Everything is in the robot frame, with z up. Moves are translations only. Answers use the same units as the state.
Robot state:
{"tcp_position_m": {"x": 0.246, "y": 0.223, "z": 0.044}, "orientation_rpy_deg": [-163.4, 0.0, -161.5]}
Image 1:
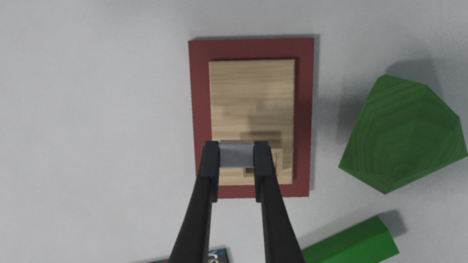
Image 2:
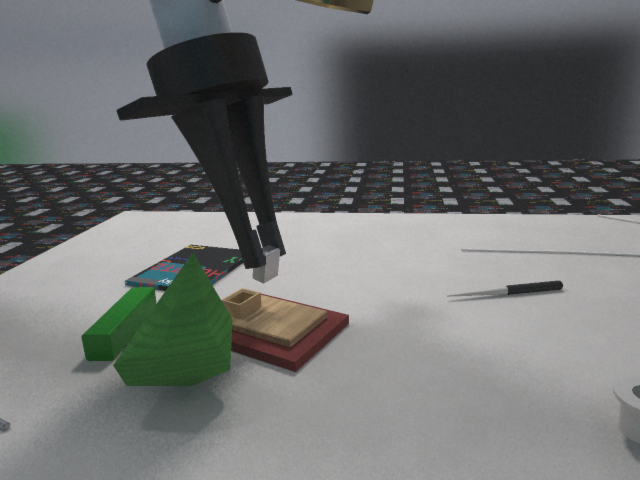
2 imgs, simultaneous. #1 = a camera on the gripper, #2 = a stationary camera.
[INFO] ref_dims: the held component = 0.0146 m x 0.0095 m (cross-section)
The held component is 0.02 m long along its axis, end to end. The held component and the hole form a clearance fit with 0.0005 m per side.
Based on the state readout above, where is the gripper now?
{"x": 0.246, "y": 0.223, "z": 0.044}
